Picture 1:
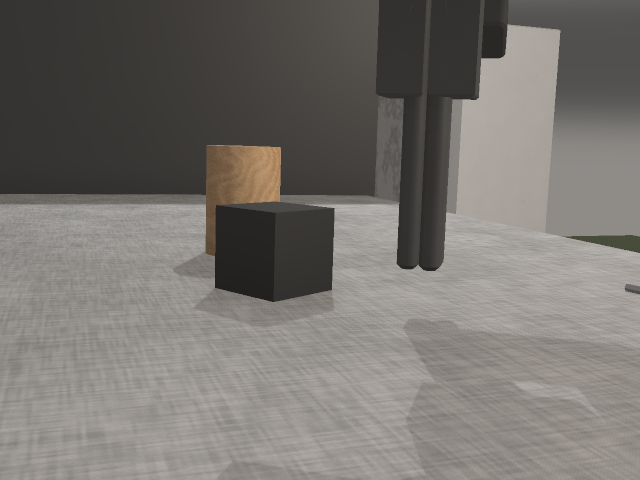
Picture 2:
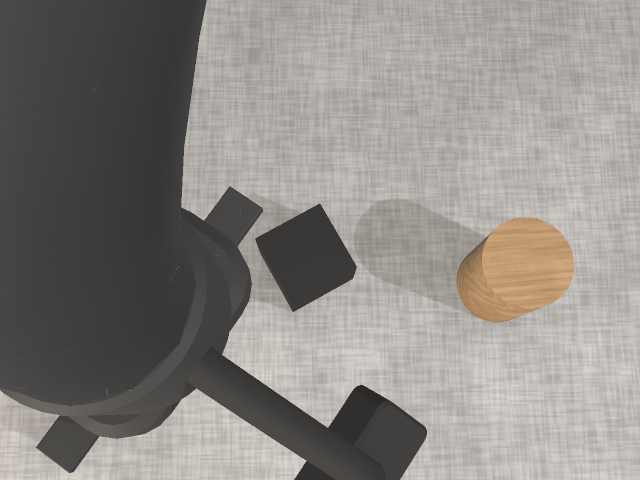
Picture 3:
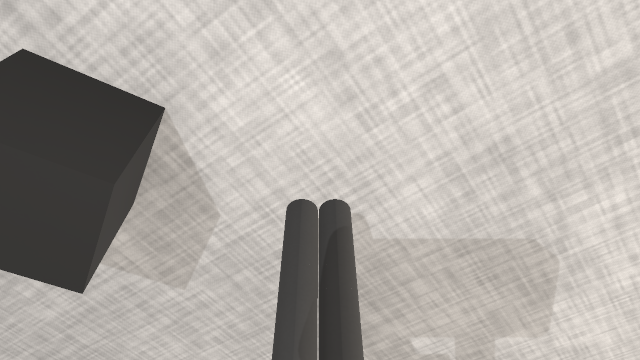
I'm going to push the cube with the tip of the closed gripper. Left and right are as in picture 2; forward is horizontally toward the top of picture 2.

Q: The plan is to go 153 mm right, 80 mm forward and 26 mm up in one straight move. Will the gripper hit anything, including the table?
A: Yes.
